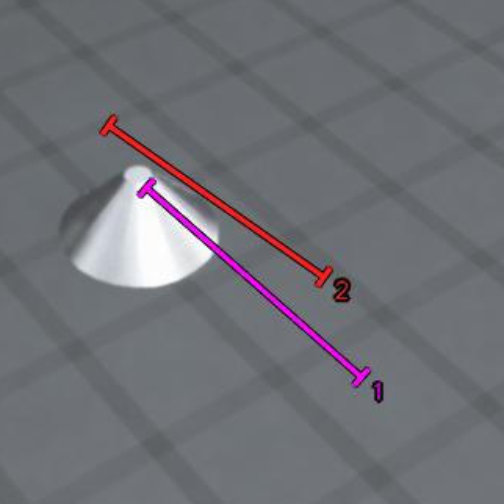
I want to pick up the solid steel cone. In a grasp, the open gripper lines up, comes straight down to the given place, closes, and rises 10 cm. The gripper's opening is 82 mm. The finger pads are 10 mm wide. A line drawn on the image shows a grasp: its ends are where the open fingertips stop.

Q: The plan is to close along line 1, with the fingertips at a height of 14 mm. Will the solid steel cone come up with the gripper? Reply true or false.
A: false
